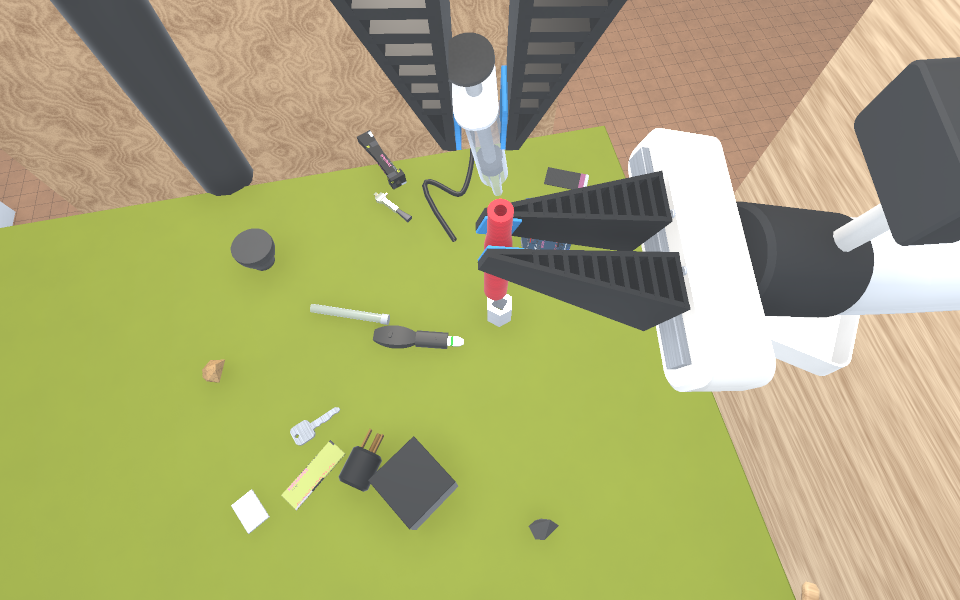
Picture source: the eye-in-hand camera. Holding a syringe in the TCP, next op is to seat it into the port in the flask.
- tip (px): [497, 191]
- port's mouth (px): [500, 210]
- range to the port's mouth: 23.6 cm
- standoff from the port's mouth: 4.6 mm
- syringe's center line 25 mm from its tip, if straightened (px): [499, 159]
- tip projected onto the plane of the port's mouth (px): [497, 196]

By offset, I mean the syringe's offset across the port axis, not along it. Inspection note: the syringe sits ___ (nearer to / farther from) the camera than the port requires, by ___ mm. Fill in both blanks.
Farther from, 6.9 mm

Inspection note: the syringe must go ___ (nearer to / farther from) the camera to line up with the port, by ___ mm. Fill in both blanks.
Nearer to, 6.9 mm

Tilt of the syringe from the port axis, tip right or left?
right

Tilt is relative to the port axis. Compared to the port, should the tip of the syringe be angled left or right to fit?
Left.

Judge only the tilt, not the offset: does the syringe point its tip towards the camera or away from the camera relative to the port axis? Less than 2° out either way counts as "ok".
away

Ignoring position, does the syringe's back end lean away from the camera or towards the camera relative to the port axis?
towards
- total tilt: 13°
